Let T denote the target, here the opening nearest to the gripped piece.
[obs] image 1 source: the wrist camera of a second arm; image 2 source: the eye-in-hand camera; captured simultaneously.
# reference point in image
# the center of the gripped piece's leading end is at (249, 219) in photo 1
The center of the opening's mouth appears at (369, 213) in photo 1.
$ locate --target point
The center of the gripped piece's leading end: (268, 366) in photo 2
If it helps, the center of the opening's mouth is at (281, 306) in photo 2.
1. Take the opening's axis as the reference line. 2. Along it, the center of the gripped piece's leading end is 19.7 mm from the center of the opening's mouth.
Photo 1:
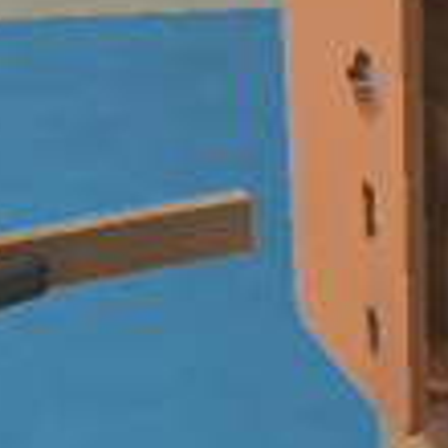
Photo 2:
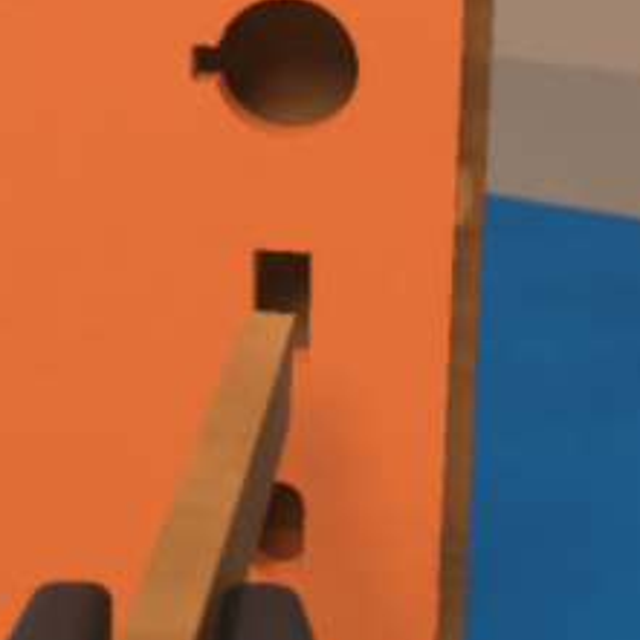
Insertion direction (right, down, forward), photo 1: [0.96, -0.15, 0.23]
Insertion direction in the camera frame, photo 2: [0.11, -0.24, 0.97]
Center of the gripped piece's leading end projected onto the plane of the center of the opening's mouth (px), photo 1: (372, 198)
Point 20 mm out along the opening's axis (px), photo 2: (246, 406)
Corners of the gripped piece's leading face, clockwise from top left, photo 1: (244, 189), (252, 198), (255, 250), (247, 241)

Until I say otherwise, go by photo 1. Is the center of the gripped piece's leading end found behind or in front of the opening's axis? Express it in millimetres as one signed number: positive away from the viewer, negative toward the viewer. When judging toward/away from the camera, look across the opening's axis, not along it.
-3

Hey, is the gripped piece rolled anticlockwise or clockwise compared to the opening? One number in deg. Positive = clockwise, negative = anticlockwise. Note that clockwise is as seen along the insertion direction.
1

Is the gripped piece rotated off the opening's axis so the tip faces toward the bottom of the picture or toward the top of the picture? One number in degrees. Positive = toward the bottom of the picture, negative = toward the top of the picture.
-1
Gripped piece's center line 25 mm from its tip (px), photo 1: (87, 250)
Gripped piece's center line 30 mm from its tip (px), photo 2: (197, 583)
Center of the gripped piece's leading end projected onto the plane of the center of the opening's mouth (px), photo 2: (300, 272)
